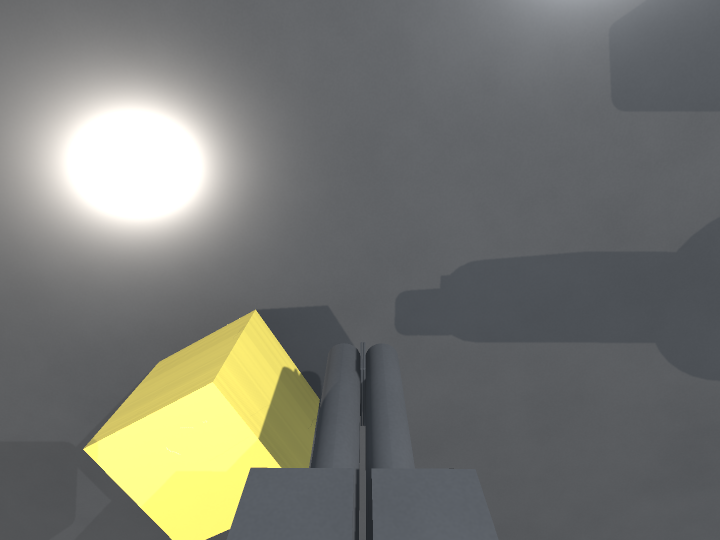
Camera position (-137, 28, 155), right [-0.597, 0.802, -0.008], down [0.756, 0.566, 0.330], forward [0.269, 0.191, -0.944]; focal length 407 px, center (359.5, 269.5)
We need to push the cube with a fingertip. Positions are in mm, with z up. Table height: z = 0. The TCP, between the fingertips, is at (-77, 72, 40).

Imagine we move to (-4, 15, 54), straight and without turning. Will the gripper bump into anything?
Yes
